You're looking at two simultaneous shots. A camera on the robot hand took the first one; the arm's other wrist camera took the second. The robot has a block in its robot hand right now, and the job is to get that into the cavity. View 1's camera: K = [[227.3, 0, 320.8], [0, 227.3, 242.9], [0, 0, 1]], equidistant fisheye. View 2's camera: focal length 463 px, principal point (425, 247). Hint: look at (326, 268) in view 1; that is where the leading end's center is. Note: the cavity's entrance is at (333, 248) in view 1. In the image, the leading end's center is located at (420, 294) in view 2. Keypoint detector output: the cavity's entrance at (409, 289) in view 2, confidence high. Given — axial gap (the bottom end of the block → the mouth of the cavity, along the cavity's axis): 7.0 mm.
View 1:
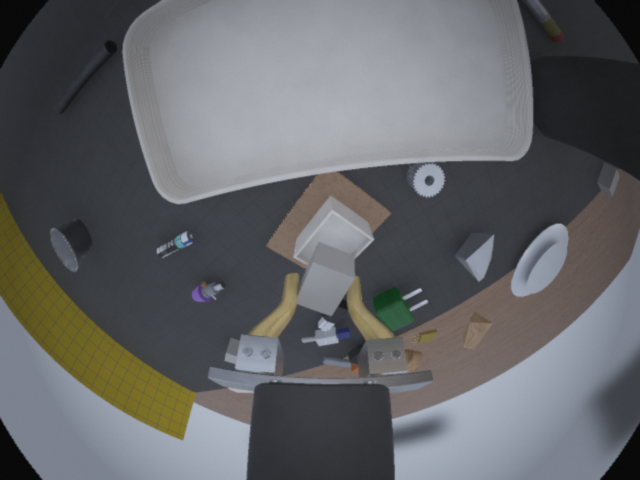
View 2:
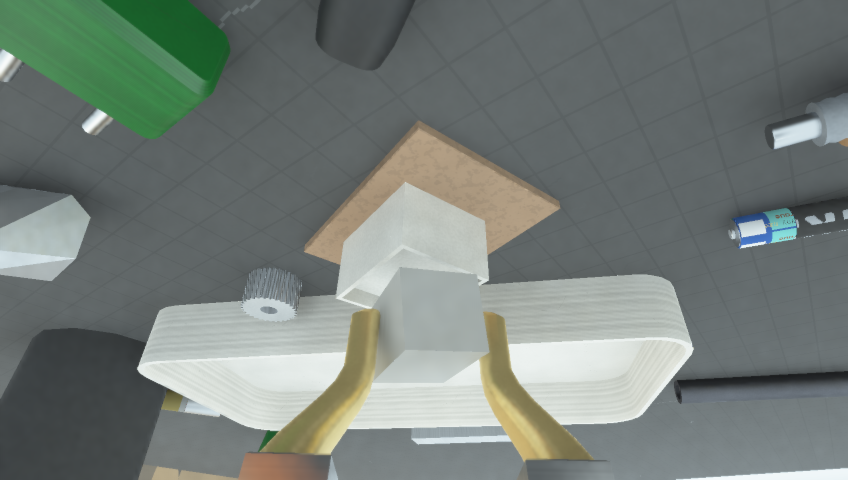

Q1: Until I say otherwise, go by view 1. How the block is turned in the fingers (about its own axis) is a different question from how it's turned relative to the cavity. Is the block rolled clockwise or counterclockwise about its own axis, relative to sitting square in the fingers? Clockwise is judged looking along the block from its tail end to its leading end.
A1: clockwise
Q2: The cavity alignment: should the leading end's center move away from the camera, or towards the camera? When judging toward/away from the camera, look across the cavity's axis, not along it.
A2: towards
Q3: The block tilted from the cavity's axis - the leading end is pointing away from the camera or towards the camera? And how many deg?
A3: away, 5°
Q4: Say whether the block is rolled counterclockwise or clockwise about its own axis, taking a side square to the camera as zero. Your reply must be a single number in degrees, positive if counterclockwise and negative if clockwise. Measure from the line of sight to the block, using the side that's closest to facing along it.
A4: -14
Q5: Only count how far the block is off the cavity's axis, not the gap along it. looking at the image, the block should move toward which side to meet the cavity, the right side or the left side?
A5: the right side
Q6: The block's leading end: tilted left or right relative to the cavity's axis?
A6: right
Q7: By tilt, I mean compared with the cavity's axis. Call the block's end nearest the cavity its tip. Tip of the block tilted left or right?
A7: Right
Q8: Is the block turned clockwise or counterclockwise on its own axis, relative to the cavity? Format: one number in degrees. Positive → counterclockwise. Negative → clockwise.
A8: 15
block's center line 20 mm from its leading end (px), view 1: (323, 289)
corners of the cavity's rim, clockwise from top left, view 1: (332, 213), (370, 239), (333, 277), (296, 256)
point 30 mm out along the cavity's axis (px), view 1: (335, 281)
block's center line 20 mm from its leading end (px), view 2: (426, 360)
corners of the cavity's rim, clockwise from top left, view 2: (341, 298), (403, 248), (482, 280), (413, 321)
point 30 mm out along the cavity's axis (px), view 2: (405, 381)
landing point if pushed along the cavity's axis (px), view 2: (420, 273)
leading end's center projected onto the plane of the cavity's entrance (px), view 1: (326, 261)
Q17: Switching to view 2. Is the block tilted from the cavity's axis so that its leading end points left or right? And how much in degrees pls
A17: left, 6°
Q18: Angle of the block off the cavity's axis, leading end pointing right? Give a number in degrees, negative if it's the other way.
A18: -6
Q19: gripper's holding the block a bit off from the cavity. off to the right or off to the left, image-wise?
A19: to the right
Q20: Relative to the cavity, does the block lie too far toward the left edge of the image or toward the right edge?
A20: It lies too far toward the right edge.
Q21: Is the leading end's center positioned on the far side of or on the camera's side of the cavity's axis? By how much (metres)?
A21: camera's side, 0.0102 m
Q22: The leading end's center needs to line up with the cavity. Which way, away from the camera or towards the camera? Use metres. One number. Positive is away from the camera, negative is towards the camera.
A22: 0.0102
